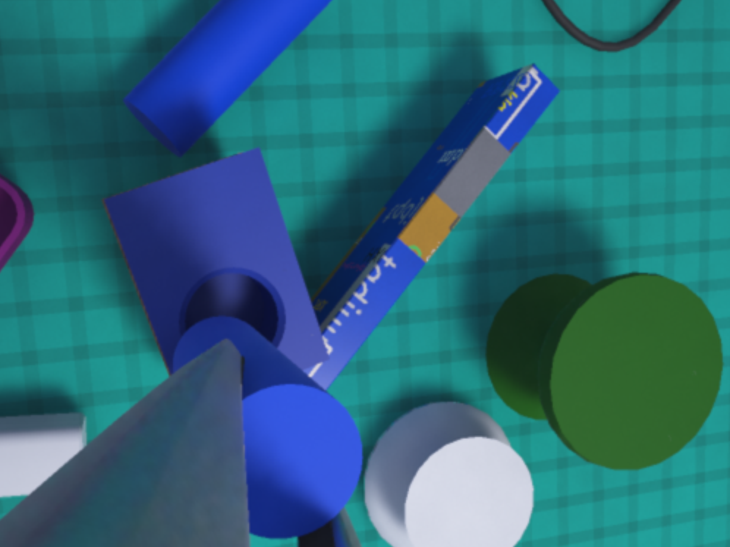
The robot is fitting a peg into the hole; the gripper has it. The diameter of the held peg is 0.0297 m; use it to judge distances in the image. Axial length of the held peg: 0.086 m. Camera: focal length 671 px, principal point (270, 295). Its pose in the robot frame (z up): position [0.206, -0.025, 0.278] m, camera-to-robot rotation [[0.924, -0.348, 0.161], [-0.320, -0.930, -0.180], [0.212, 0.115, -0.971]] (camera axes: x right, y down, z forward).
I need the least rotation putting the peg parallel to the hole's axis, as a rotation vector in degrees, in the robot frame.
[0, 0, 0]
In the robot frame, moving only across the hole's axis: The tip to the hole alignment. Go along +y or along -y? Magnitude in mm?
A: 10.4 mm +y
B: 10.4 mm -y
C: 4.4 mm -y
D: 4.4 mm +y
A
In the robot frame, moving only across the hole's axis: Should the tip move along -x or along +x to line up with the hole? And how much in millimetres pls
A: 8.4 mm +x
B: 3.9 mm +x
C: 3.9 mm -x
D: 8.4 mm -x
A
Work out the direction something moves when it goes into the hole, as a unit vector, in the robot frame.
[0.00, 0.00, -1.00]
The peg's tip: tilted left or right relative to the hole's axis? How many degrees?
0.0 degrees
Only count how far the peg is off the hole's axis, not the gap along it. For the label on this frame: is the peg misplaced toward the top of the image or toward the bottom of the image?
Bottom
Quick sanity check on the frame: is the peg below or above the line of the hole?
Below
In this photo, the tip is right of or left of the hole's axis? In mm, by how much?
4.6 mm left
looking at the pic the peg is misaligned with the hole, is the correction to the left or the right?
to the right
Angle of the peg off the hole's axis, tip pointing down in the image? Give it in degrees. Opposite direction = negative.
0.0
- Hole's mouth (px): (233, 321)
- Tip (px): (221, 363)
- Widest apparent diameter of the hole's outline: 95 px
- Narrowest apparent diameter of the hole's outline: 92 px
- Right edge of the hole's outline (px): (279, 319)
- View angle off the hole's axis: 12.7 degrees
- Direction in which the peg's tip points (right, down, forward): [-0.21, -0.11, 0.97]
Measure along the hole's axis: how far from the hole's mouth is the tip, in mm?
Hard to tell when looking along the axis: about 0 to 22 mm. A look from the side would help.
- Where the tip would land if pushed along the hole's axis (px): (219, 360)
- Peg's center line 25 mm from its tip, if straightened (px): (233, 382)
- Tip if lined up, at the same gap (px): (235, 323)
